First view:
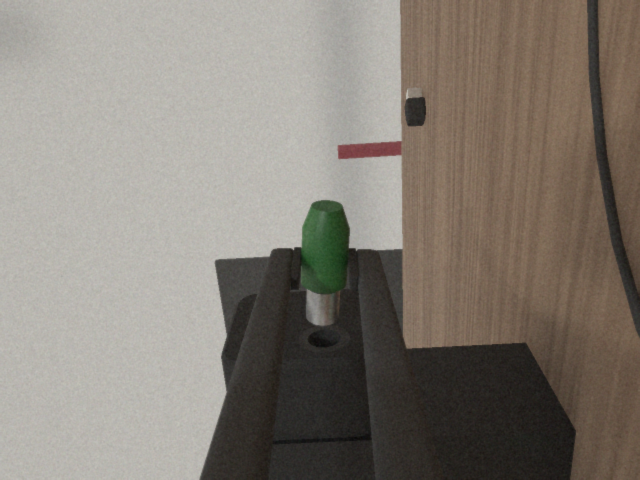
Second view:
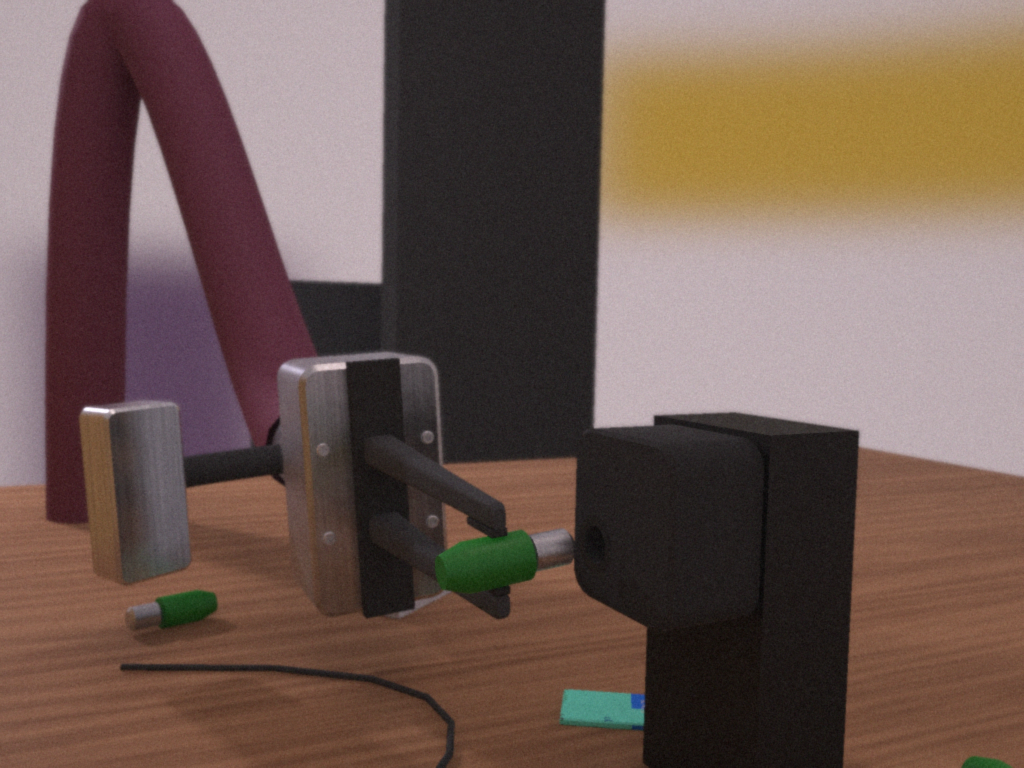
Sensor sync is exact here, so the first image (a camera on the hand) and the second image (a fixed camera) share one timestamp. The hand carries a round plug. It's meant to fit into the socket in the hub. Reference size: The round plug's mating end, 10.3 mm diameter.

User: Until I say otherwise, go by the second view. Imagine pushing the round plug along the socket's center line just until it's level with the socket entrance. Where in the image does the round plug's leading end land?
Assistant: [592, 542]
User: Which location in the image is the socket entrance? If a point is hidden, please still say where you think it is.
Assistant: [594, 544]
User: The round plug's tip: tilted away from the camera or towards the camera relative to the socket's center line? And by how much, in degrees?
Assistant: 4° towards
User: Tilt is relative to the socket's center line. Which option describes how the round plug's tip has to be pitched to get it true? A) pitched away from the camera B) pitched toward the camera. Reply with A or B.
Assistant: A
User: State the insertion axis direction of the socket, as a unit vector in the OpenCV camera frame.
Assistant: [0.89, -0.01, 0.46]
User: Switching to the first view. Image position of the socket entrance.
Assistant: [324, 338]
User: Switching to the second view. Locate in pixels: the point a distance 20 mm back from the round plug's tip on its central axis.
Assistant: [505, 559]
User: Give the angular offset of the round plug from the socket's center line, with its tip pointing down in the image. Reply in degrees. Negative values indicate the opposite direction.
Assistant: -5
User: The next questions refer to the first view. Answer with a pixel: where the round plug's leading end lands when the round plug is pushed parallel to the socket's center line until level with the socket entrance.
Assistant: [323, 340]
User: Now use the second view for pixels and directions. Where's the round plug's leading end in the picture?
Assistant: [569, 545]
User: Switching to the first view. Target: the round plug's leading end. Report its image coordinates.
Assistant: [322, 320]
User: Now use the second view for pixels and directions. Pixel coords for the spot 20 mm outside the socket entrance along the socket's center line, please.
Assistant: [533, 551]
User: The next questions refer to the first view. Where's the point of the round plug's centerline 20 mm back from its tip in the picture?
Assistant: [324, 264]
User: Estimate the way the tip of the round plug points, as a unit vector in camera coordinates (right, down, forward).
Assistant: [-0.03, 0.90, 0.42]
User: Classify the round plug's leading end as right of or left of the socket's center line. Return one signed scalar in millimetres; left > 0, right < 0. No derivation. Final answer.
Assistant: 0
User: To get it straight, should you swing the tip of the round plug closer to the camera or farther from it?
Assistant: closer
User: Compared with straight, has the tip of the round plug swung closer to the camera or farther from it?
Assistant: farther
